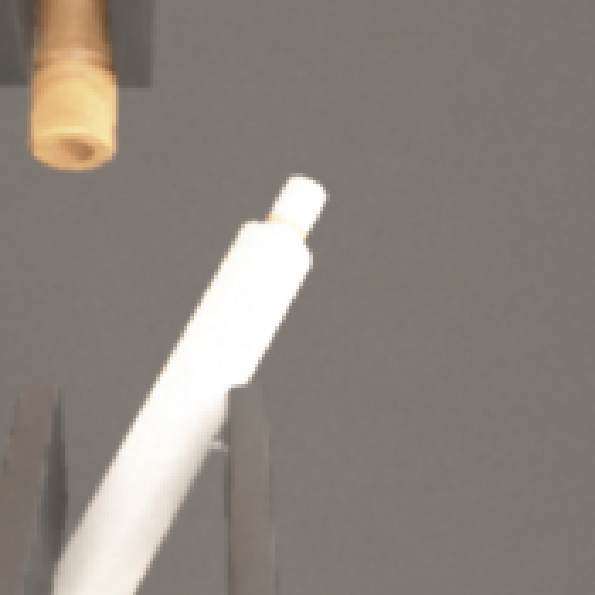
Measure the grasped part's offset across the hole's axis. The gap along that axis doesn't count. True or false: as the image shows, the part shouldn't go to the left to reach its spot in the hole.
False
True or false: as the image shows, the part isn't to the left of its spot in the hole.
True
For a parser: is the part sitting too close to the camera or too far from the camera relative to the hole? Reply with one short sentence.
It is too far from the camera.
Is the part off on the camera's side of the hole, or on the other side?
the other side
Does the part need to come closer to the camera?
Yes.
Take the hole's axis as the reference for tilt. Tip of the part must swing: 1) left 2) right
1
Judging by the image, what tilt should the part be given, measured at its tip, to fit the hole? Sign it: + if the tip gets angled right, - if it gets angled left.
-27°
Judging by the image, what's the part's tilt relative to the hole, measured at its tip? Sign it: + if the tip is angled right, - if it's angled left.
27°
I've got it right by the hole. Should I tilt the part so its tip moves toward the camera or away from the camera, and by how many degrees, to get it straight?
Tip away from the camera, 2°
